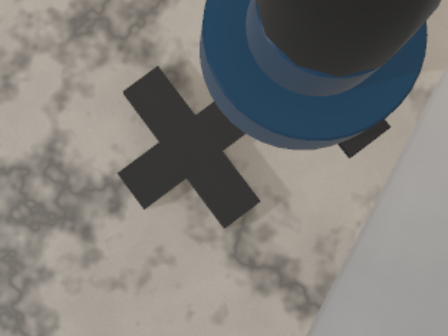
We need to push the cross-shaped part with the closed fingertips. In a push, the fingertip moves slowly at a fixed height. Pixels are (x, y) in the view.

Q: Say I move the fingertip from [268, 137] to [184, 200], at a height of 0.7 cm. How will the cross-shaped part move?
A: It slides, and turns clockwise by about 40° (seen from above).
